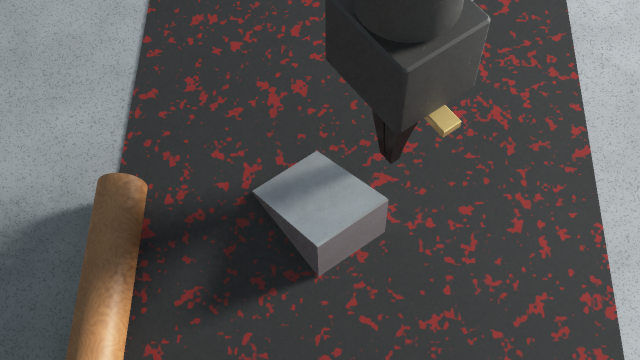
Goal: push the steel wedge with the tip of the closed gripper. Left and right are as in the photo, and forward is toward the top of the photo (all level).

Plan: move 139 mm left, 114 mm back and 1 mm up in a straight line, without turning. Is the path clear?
No.
